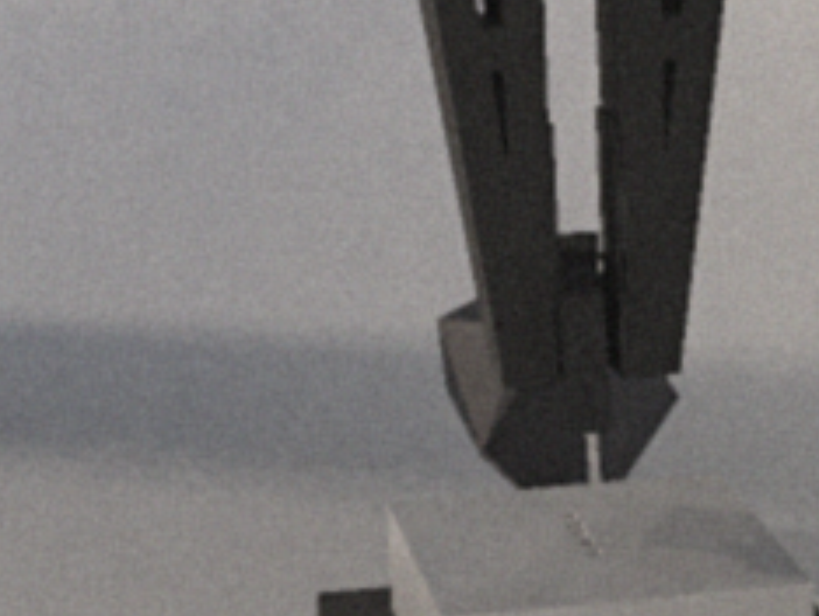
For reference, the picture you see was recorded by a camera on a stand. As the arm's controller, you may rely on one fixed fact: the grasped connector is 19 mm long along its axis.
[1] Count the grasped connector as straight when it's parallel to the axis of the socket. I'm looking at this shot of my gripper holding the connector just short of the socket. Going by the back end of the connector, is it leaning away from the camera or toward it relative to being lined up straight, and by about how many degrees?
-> Toward the camera, 9°

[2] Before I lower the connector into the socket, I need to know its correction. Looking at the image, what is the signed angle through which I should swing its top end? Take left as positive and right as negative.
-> -2°

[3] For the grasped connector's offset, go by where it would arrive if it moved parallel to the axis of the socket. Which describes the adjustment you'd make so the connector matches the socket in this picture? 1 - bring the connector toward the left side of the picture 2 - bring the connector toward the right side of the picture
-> 1

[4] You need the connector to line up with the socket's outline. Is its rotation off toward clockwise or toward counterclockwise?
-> It's off toward clockwise.

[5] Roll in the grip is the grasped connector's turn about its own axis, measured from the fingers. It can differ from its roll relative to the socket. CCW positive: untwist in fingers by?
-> +10°

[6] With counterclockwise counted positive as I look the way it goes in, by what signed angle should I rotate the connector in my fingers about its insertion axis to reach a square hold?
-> 10°

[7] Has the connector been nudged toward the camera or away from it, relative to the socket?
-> Away from it

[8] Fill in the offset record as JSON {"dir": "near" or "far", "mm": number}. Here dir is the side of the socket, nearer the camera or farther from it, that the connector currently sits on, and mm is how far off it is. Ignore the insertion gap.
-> {"dir": "far", "mm": 4.3}
